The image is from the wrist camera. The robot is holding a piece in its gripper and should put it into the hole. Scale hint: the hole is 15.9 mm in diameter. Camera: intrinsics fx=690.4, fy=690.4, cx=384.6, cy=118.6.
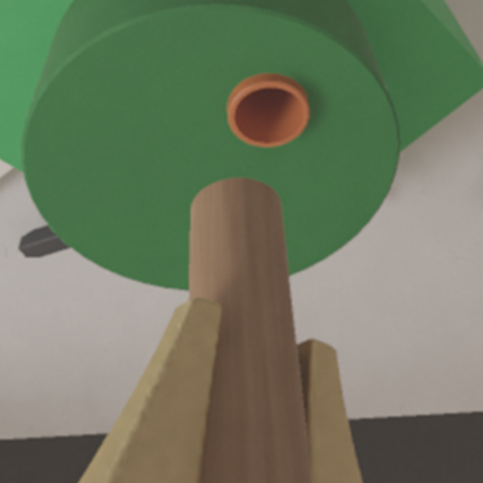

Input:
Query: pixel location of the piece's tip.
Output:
(236, 209)
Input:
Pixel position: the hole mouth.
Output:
(269, 116)
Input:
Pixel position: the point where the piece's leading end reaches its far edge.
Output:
(240, 238)
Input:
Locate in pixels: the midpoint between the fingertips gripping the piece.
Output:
(261, 326)
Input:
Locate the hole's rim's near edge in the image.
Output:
(267, 87)
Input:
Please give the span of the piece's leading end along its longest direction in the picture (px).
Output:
90 px
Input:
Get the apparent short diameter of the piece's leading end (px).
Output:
61 px
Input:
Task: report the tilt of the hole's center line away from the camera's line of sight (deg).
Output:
36 degrees
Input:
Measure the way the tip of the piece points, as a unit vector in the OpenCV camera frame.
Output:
[-0.19, -0.63, 0.75]
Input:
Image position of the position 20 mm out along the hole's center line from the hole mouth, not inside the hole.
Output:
(277, 172)
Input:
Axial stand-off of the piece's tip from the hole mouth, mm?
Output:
38 mm
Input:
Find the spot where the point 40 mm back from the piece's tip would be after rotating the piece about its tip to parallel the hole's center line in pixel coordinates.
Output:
(249, 418)
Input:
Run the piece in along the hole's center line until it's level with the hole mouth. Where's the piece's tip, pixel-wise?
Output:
(229, 89)
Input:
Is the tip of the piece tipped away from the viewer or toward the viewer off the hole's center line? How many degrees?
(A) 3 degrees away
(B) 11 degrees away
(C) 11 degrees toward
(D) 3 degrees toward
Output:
D
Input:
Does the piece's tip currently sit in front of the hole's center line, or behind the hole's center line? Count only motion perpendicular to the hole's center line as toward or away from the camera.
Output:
in front
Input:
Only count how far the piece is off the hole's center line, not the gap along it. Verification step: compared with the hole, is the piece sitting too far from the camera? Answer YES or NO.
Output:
NO
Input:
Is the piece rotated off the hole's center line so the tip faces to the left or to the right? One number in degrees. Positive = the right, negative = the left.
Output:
+1
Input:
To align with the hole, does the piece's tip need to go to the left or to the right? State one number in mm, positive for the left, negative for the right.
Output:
-8
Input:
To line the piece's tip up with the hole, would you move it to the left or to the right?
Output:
right
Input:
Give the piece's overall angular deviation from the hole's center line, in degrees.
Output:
3 degrees
